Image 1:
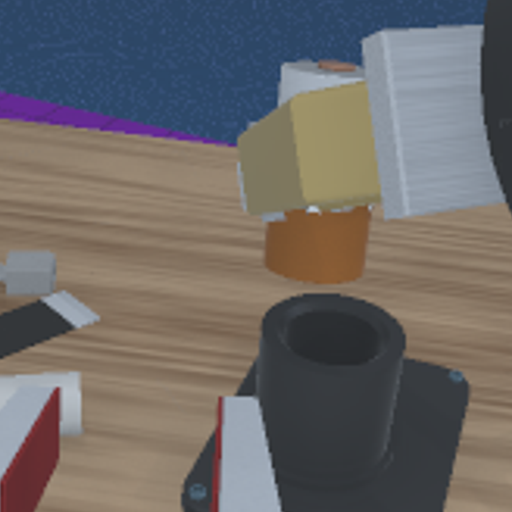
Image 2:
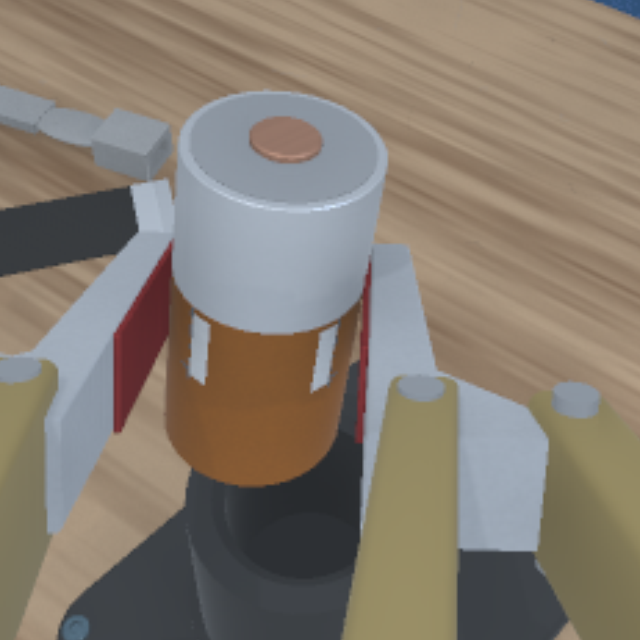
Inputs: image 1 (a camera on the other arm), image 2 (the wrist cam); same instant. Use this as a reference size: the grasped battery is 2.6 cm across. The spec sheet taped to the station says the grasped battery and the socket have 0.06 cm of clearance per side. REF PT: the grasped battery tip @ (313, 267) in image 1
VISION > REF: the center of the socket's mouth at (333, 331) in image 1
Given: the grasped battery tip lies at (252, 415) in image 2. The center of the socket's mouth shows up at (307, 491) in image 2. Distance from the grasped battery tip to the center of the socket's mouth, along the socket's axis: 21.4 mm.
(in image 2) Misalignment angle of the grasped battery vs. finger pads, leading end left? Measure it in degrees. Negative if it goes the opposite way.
+6
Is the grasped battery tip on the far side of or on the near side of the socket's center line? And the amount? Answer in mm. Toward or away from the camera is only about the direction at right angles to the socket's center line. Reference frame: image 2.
2 mm to the far side
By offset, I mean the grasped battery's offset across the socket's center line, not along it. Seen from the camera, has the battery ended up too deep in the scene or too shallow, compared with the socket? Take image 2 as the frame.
Too deep
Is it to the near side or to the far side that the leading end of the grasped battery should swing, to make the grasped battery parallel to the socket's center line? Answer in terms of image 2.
Far side
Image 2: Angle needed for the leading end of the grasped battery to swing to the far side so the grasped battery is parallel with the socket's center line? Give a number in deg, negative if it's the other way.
+9
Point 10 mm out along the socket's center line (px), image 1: (337, 300)
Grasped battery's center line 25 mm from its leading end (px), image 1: (324, 171)
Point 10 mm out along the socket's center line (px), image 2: (307, 460)
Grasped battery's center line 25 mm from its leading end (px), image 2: (267, 292)
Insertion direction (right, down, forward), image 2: [-0.07, 0.72, 0.69]
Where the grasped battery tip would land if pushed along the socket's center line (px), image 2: (257, 485)
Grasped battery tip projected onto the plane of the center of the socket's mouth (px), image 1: (305, 335)
